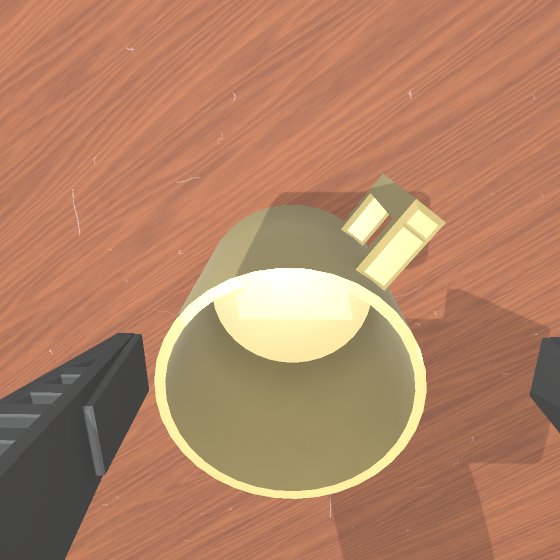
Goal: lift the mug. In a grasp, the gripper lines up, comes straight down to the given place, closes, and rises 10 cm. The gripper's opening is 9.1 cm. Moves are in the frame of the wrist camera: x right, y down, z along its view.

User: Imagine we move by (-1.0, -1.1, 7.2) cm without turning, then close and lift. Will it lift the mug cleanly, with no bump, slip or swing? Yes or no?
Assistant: Yes

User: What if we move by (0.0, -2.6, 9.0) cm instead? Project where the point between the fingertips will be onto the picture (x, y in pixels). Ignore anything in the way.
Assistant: (311, 265)

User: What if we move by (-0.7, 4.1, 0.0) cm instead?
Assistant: (308, 539)

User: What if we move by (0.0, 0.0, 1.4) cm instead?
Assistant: (331, 355)

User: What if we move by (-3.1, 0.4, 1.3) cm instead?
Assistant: (212, 369)

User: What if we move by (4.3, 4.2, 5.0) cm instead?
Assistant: (442, 457)

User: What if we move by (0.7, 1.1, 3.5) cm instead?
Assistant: (346, 379)

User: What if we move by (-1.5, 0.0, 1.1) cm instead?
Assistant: (274, 356)

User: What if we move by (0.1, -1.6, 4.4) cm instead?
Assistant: (324, 290)
